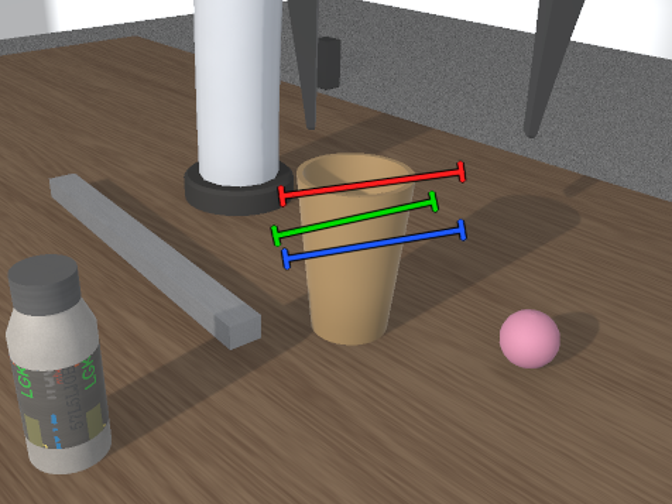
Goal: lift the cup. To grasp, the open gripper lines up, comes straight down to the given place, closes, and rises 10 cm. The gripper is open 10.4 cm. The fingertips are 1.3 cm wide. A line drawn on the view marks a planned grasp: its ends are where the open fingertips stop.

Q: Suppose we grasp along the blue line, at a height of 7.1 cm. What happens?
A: It slips out as the fingers close.
